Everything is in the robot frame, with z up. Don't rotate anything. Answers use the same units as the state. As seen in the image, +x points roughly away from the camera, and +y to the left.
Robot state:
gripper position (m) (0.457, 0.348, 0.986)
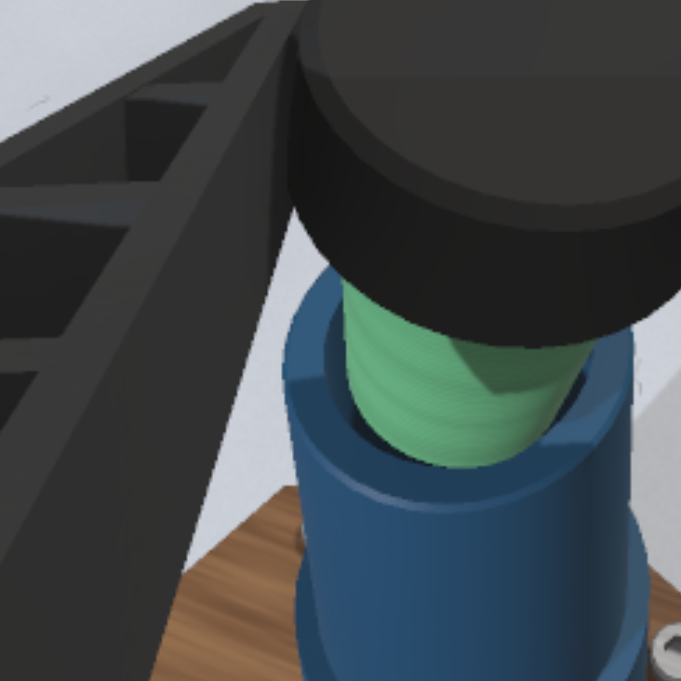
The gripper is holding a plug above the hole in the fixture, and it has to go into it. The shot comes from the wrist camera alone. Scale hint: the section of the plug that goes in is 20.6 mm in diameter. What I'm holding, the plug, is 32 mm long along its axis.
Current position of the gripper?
(0.457, 0.348, 0.986)
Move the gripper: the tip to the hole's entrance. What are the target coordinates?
(0.462, 0.348, 0.982)
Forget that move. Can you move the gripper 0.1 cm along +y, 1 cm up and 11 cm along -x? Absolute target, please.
(0.347, 0.349, 0.996)
